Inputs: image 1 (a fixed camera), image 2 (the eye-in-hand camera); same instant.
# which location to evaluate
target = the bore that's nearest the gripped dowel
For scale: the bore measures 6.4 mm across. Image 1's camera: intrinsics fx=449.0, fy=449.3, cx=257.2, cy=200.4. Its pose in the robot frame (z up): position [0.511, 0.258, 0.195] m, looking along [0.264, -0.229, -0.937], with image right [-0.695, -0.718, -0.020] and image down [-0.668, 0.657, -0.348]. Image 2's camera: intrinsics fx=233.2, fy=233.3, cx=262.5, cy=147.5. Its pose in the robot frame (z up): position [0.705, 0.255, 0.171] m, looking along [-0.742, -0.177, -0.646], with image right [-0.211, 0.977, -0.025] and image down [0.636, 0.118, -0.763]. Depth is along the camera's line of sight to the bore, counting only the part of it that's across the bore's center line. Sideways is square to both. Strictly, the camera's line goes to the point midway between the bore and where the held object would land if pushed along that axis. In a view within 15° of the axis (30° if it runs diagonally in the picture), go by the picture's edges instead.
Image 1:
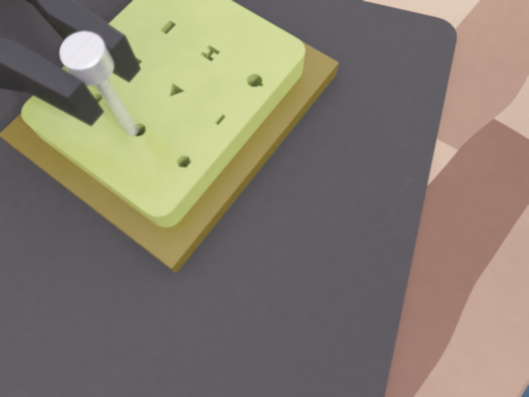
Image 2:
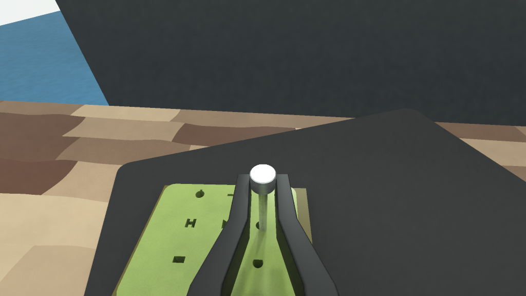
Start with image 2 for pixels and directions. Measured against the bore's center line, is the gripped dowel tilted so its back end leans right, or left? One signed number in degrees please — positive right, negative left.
+1

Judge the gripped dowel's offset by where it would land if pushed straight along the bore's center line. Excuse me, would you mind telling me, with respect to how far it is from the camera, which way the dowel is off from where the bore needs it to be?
Too near the camera

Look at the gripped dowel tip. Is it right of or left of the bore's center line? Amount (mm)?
right, 1.7 mm

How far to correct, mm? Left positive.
1.7 mm
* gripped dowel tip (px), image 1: (132, 130)
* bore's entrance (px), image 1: (138, 129)
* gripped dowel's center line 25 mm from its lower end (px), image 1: (112, 99)
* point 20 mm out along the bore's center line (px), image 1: (124, 104)
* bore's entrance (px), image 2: (260, 225)
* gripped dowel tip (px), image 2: (263, 227)
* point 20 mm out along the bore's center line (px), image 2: (259, 208)
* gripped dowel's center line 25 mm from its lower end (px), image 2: (263, 205)
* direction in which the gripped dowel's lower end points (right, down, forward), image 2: [0.00, 0.76, 0.65]
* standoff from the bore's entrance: 0.2 mm
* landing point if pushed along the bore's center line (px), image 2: (263, 227)
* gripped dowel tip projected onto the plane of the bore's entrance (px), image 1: (132, 130)

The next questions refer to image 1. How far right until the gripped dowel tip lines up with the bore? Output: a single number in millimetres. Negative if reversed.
+2.5
